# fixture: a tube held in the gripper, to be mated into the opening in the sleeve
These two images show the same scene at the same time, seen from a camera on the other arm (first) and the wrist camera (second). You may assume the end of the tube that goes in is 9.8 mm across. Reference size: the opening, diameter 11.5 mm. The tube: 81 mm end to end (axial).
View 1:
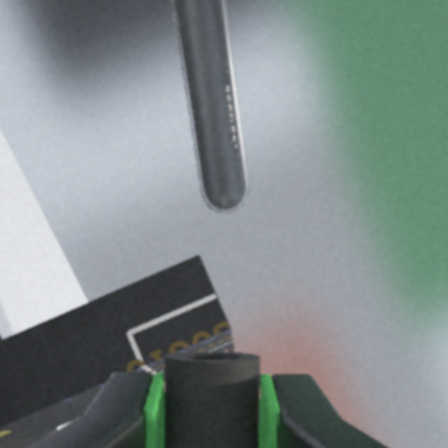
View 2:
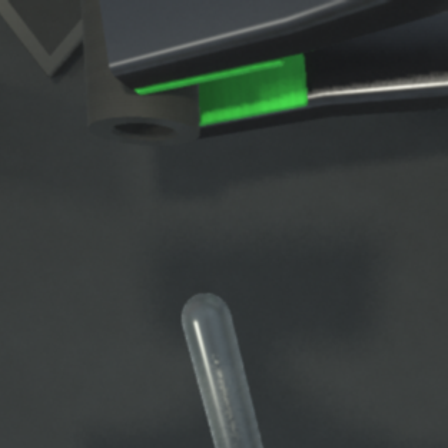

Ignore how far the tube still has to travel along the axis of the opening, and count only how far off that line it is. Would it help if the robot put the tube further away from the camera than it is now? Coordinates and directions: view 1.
Yes
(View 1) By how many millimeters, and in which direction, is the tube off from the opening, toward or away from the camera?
11.4 mm toward the camera
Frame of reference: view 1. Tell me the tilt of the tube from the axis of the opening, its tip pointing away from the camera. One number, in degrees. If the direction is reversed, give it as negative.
12
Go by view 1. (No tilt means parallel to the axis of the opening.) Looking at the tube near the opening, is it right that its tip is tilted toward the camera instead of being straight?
No
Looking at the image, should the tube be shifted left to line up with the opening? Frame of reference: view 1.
Yes
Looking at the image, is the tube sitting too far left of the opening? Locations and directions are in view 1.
No
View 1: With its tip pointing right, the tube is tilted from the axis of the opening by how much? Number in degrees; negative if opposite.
9
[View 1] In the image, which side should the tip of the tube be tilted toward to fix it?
Left
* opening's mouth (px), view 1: (212, 356)
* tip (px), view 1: (228, 213)
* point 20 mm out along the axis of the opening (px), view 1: (213, 263)
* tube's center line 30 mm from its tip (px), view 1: (205, 50)
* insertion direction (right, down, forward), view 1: [-0.01, 0.99, 0.15]
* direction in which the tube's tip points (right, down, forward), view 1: [0.15, 0.93, 0.34]
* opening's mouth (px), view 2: (144, 132)
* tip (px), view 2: (200, 294)
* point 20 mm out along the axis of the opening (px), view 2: (149, 242)
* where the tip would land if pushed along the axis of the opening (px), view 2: (196, 125)
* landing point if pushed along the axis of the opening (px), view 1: (226, 362)
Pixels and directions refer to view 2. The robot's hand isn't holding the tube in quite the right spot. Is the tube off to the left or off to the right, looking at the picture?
It's off to the right.
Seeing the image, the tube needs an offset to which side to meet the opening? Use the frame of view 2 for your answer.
The left
